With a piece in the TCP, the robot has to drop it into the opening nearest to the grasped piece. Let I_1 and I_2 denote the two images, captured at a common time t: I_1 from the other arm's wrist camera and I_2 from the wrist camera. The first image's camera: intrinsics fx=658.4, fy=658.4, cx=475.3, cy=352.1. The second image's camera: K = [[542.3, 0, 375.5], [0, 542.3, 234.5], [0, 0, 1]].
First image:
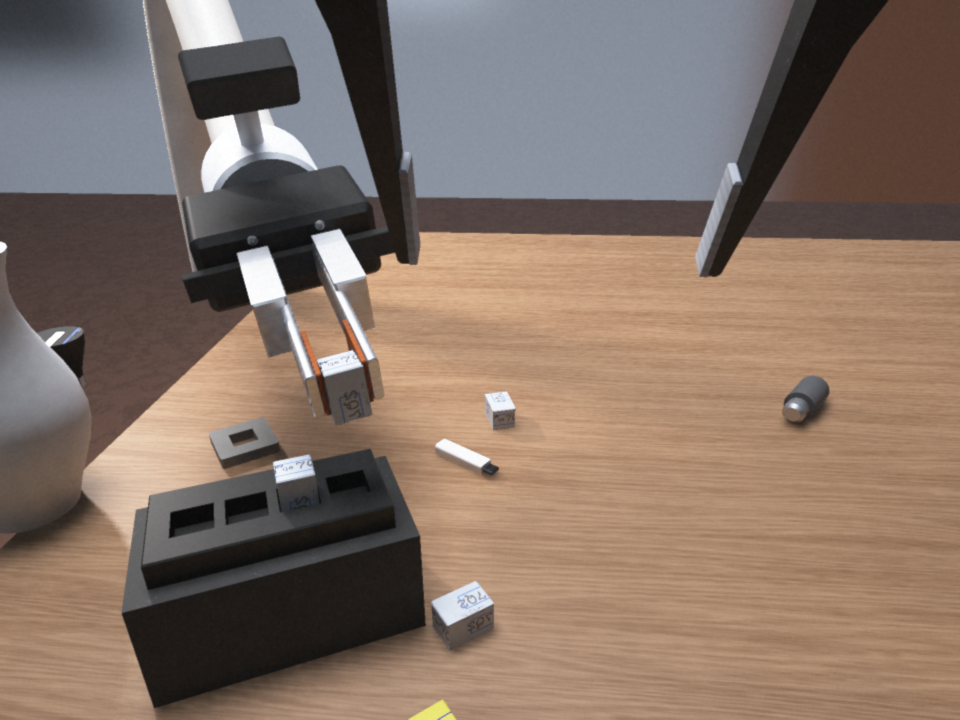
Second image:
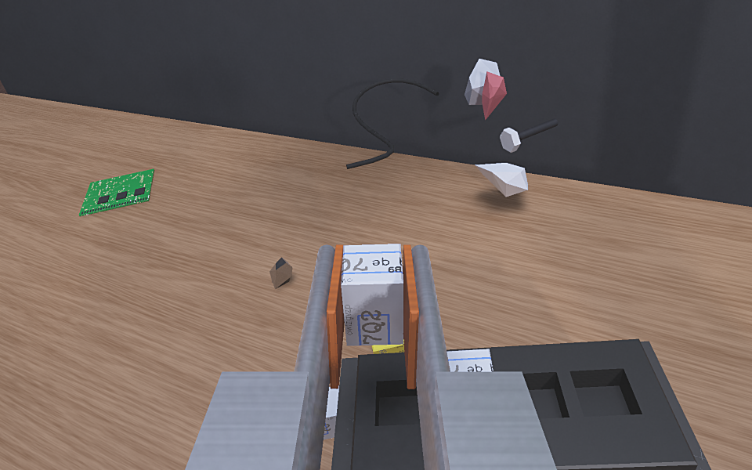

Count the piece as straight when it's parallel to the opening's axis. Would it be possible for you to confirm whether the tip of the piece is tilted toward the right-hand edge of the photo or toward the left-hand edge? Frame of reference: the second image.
It is tilted toward the left-hand edge.
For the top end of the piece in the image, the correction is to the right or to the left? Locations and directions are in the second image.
left
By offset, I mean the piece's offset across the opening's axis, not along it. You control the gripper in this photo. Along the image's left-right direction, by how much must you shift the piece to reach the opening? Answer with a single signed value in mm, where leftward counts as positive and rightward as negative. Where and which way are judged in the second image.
-4.4 mm
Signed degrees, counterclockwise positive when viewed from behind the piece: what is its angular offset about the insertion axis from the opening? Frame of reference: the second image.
+2
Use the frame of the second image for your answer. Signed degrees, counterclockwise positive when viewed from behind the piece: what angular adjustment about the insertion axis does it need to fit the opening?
-2
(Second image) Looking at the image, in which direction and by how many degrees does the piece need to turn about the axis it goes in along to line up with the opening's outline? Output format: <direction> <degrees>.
clockwise 2
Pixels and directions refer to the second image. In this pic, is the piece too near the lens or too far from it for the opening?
Too far
